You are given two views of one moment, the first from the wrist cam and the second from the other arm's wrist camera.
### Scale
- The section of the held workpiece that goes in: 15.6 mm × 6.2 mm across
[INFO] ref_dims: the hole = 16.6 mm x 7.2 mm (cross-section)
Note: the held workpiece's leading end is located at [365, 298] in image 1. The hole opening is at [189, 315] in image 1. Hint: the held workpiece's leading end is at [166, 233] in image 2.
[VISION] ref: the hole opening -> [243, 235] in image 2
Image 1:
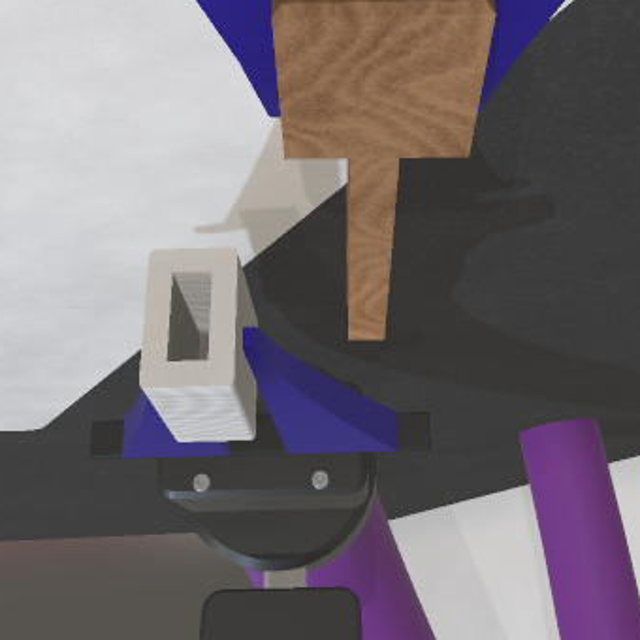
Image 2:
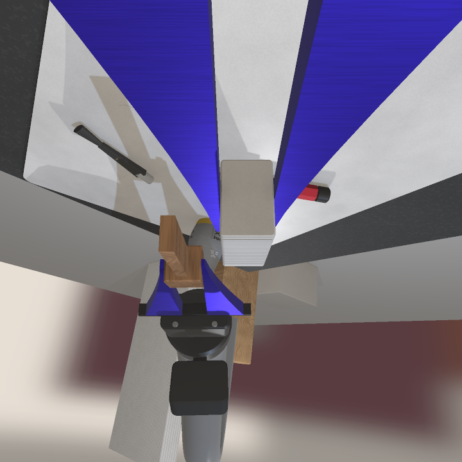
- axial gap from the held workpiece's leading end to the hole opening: 1.7 mm
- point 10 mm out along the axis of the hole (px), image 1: [180, 294]
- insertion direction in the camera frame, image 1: [0.05, 0.53, 0.85]
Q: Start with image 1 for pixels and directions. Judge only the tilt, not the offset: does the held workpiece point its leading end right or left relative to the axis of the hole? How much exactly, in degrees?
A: left, 2°
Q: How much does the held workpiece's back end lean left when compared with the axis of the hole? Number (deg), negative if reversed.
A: -2
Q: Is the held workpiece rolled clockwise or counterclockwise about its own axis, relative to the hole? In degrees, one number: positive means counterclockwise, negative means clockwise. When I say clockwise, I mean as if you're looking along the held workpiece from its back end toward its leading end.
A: 0
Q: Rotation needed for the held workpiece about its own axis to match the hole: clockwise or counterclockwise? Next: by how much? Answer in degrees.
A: 0°
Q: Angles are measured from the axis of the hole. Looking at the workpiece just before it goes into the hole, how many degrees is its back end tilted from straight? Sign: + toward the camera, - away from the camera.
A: -2°
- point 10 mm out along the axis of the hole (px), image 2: [242, 242]
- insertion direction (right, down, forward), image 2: [0.00, -0.33, -0.95]
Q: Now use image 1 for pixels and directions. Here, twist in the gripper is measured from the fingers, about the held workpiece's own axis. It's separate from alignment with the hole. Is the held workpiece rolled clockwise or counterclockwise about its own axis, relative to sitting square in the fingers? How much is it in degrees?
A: 0°
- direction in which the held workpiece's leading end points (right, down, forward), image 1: [0.02, 0.56, 0.83]
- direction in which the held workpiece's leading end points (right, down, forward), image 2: [0.03, -0.28, -0.96]
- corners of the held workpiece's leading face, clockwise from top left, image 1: [346, 258], [380, 257], [384, 339], [348, 340]
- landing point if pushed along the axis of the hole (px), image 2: [166, 231]
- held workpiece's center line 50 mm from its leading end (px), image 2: [180, 258]
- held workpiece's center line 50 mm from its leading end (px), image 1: [371, 145]
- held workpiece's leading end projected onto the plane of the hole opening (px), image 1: [365, 301]
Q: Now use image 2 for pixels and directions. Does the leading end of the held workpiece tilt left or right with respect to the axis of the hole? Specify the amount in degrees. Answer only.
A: right, 1°
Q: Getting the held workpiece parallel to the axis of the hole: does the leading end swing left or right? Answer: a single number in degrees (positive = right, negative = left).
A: -1
